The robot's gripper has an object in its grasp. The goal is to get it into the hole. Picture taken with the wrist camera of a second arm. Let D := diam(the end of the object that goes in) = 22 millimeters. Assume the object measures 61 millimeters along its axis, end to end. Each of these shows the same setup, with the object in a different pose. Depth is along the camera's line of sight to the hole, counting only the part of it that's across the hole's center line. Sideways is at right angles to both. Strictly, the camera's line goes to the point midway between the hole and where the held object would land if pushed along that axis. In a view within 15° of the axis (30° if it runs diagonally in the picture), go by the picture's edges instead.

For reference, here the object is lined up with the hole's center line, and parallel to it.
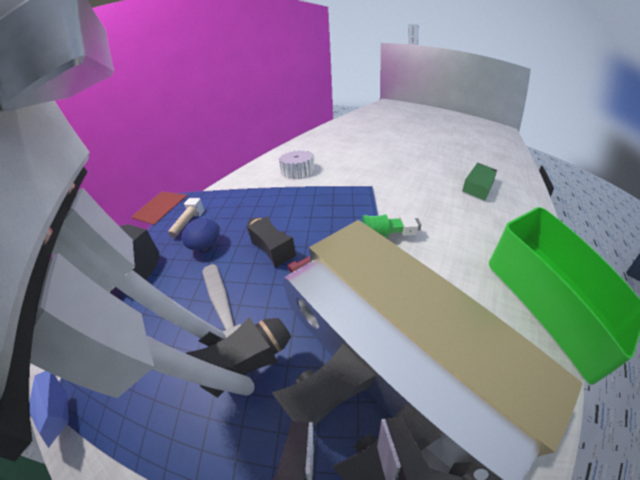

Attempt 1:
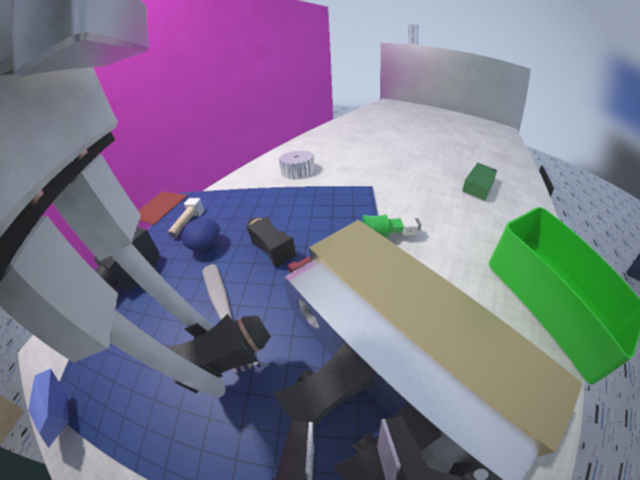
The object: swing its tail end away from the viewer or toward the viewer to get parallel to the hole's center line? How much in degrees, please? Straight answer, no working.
Toward, 6°
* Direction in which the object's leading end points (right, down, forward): [0.82, -0.45, 0.34]

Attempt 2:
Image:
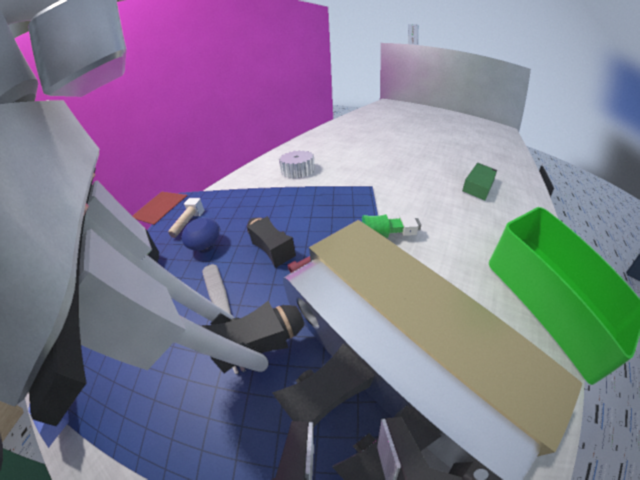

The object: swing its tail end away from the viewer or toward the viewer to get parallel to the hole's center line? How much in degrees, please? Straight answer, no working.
Toward, 2°
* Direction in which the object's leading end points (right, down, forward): [0.87, -0.31, 0.38]

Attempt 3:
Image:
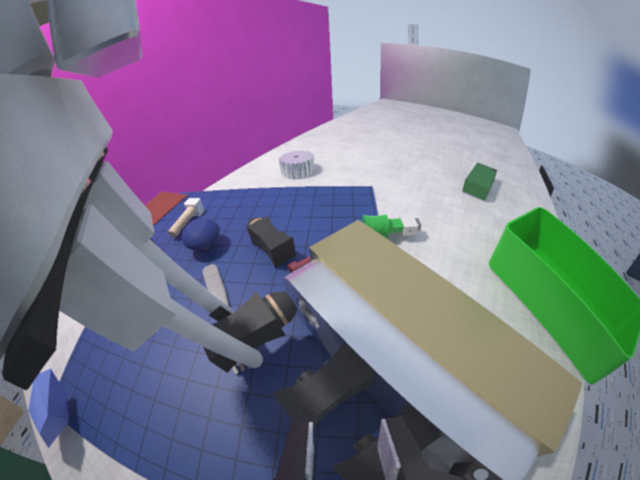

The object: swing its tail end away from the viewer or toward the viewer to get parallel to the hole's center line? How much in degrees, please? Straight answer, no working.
Toward, 5°
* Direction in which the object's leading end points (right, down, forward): [0.79, -0.49, 0.37]

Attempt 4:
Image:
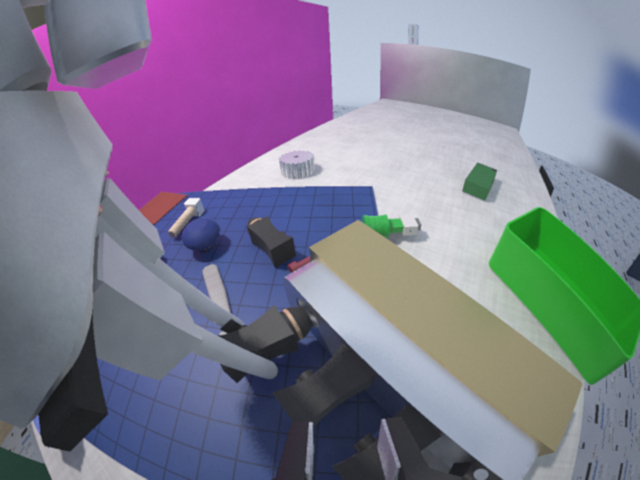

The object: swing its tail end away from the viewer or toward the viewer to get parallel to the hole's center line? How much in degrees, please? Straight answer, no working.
Toward, 1°
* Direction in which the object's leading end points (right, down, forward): [0.82, -0.39, 0.41]

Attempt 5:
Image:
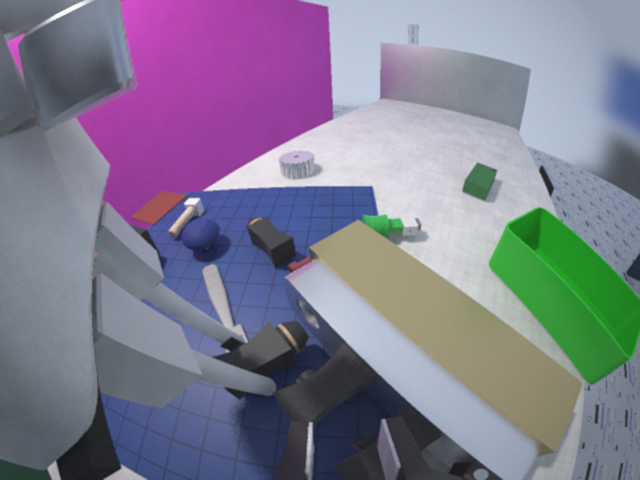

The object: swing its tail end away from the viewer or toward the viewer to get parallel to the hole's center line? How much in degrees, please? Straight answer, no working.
Away, 1°
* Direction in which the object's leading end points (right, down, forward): [0.77, -0.44, 0.46]

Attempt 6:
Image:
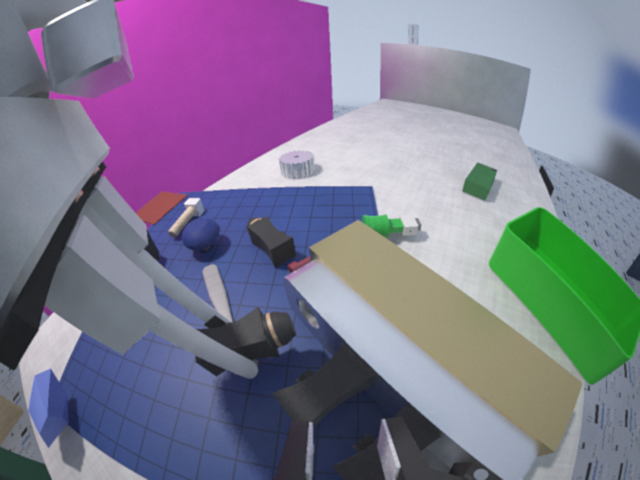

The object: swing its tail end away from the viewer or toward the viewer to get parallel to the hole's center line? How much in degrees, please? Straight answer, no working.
Toward, 16°
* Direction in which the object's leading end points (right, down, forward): [0.92, -0.36, 0.14]

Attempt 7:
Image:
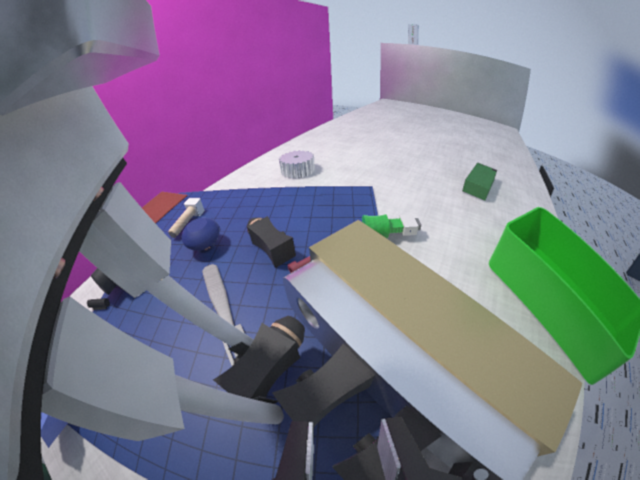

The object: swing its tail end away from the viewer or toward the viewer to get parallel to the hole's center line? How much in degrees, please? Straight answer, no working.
Away, 11°
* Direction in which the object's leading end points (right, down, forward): [0.51, -0.57, 0.64]
